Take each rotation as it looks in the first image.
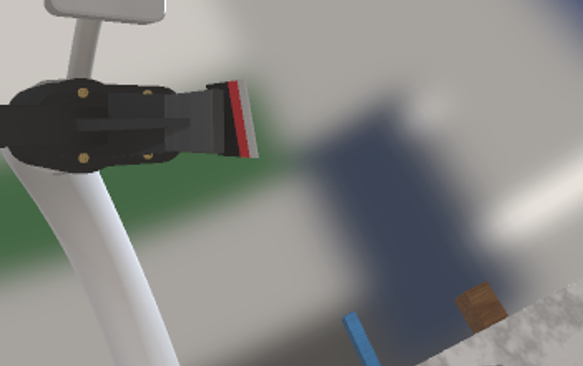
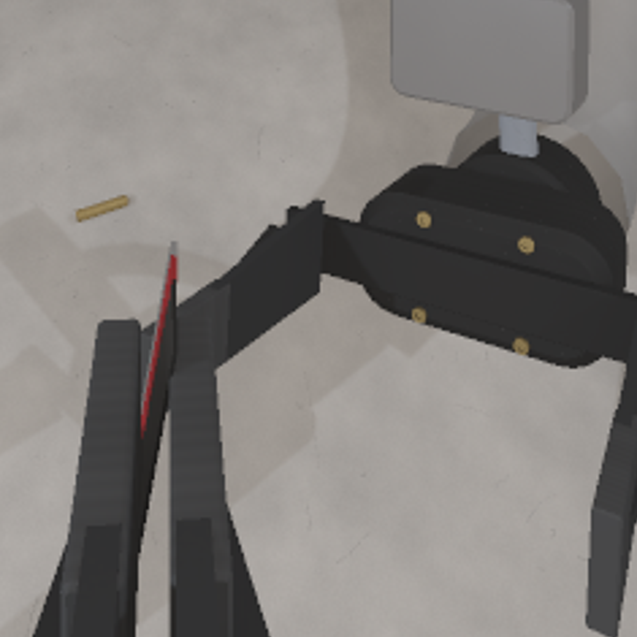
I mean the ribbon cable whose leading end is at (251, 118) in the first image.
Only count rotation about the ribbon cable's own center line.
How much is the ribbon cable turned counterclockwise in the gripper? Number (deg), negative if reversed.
10

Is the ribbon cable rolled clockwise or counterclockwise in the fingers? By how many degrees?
Counterclockwise, 10°
